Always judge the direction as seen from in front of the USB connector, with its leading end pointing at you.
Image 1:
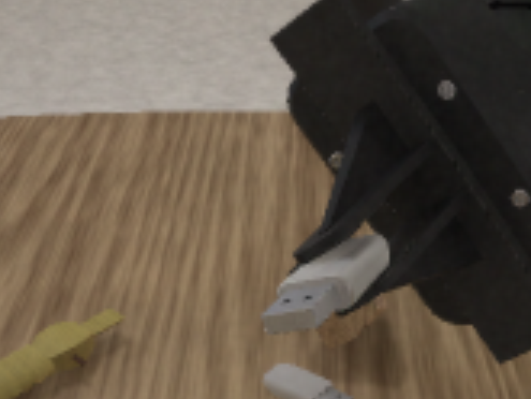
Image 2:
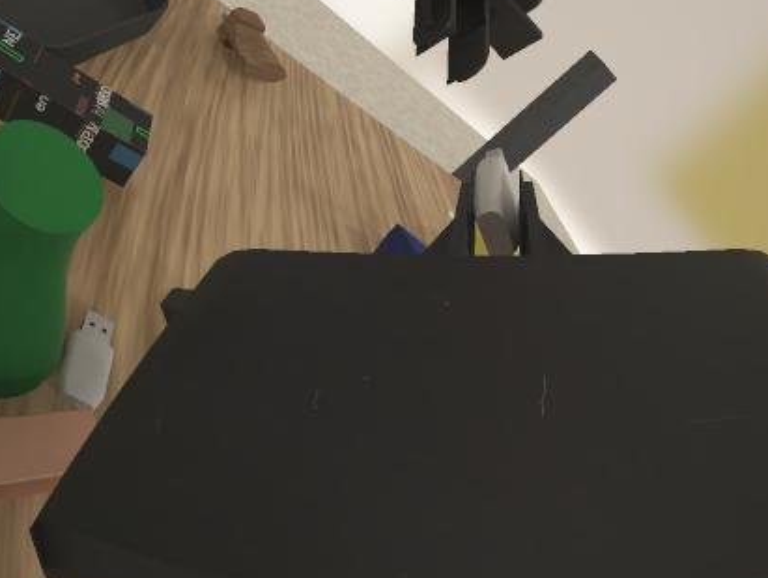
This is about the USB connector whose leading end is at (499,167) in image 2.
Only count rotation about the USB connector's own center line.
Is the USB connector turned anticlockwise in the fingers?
no
